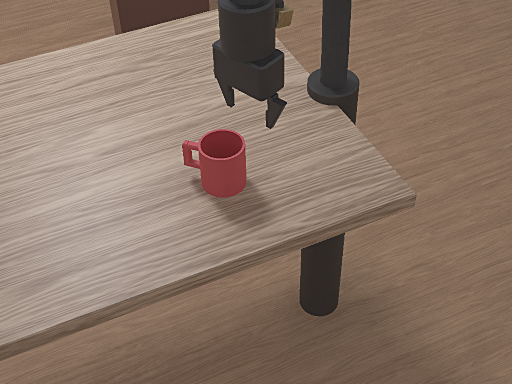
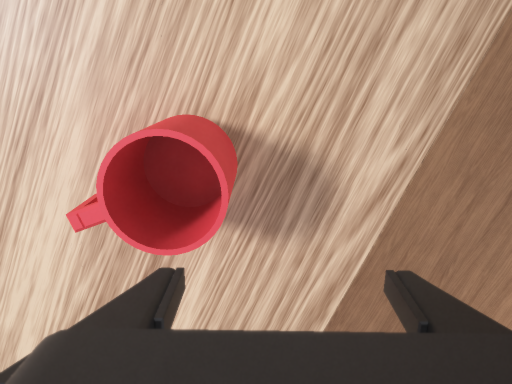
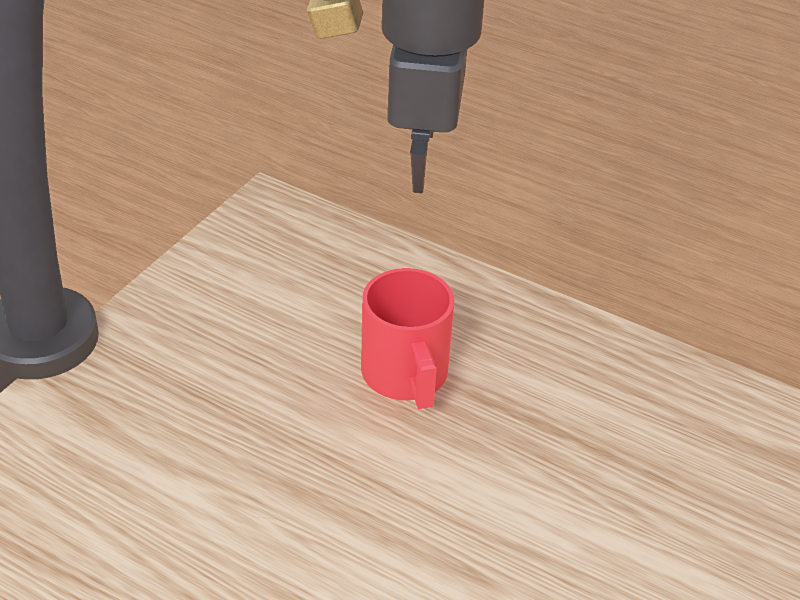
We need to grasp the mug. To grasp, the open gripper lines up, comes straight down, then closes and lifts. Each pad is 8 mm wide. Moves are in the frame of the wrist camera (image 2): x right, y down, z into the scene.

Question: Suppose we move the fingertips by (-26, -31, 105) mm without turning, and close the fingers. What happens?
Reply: It's held firmly, and lifts cleanly.
